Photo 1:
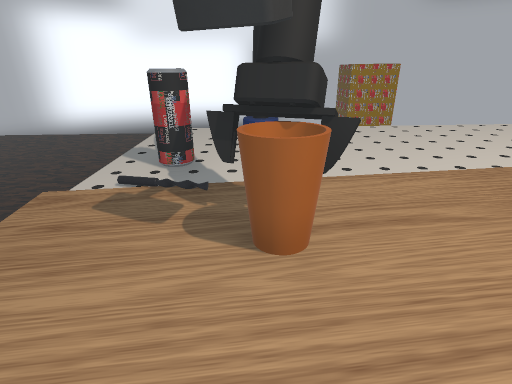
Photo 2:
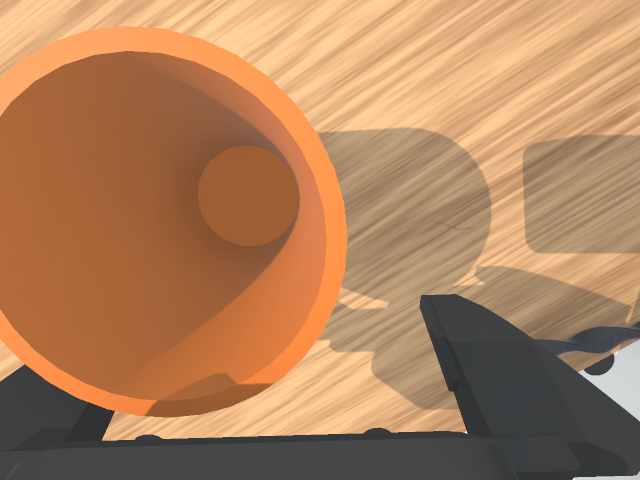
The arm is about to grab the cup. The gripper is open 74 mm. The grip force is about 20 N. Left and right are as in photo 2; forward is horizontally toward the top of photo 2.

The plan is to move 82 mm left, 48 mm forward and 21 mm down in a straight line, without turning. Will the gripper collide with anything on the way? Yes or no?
Yes
